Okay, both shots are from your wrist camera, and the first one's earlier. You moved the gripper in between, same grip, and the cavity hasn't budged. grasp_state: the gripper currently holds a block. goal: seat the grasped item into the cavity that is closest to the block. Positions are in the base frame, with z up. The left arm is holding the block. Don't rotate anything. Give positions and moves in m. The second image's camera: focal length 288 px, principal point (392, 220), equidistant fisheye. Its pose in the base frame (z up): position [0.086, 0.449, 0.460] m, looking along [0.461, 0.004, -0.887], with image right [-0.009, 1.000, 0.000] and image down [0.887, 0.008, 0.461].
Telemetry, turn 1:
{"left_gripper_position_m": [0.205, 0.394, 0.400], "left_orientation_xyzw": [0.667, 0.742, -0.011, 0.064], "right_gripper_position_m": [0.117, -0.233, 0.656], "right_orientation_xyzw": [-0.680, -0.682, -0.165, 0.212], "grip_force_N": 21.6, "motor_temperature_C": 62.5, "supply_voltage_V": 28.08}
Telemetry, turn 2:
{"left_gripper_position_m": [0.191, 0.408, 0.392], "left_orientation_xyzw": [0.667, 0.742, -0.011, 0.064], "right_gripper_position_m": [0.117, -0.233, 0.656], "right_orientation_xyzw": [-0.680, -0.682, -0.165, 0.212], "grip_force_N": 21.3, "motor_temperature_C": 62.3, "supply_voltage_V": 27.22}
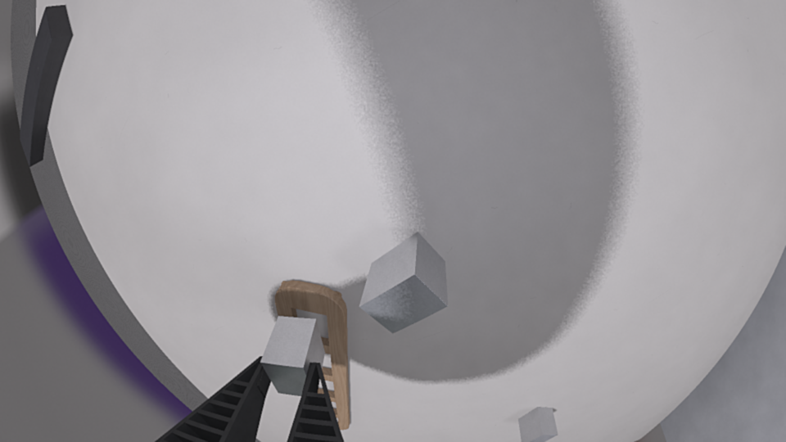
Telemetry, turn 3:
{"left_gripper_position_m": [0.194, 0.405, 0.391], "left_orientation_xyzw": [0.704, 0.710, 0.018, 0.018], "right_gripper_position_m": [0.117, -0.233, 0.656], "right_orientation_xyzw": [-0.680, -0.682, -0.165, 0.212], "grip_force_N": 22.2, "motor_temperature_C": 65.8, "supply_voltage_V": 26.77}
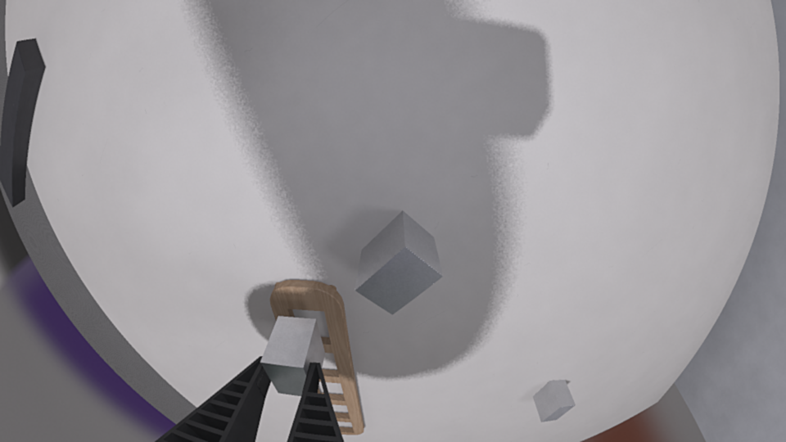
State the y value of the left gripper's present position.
0.405 m
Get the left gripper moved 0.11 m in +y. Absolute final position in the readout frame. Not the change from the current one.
[0.194, 0.515, 0.391]
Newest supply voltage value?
26.77 V
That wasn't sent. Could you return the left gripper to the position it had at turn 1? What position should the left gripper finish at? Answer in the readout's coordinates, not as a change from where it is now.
[0.205, 0.394, 0.400]
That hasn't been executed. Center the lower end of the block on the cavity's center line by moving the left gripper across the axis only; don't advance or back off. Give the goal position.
[0.201, 0.405, 0.391]
